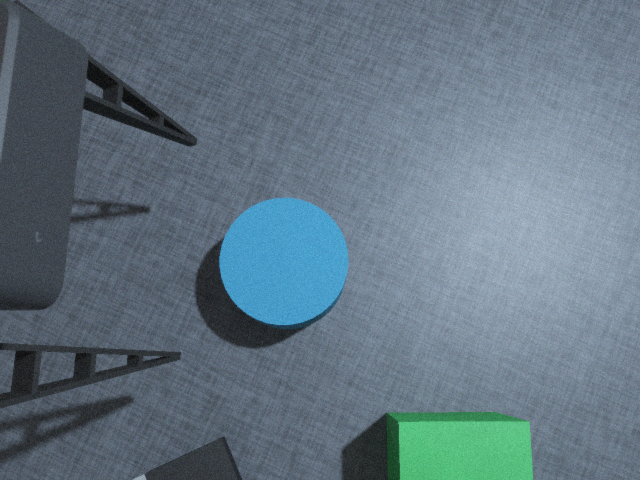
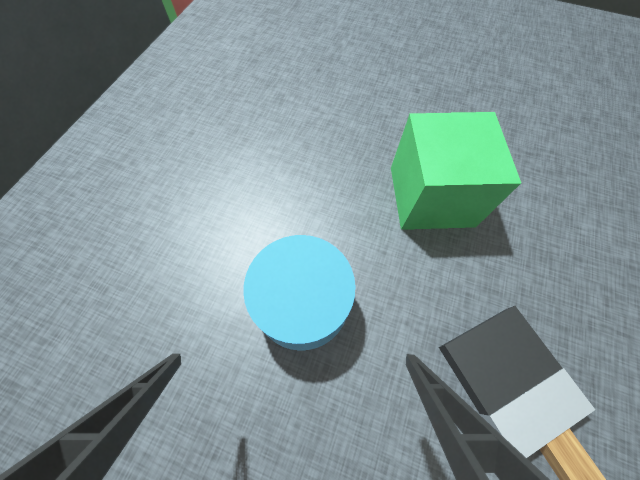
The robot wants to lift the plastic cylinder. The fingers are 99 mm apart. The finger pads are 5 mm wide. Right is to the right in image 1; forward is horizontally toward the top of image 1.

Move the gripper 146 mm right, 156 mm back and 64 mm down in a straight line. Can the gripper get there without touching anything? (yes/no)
no
